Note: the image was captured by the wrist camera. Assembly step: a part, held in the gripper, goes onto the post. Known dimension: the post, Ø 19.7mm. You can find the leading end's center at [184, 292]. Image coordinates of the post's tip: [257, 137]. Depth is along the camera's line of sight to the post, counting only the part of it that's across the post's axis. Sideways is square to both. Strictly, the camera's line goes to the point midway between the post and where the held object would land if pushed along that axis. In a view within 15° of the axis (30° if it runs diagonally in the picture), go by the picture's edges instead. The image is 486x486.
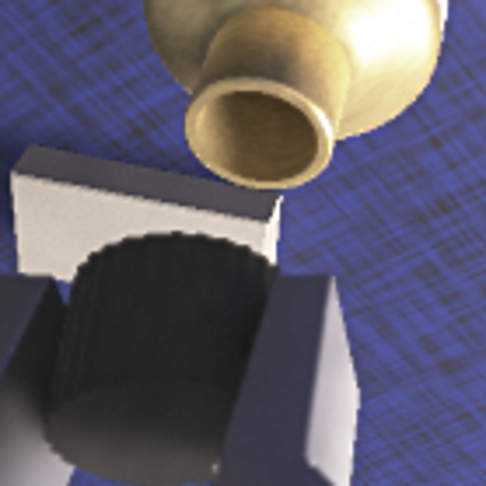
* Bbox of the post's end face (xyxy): [182, 79, 332, 190]
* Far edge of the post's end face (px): [241, 187]
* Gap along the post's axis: 26.3 mm
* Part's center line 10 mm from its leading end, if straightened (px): [161, 359]
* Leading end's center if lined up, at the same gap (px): [211, 282]
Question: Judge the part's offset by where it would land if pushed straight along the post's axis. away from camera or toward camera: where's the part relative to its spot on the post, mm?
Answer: away from camera, 3.0 mm
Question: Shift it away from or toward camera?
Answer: Toward
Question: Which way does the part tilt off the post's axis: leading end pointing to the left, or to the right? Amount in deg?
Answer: 9.1° left
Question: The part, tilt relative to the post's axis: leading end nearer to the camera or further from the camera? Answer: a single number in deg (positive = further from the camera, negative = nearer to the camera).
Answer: -5.6
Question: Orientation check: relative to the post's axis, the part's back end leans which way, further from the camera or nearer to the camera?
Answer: Further
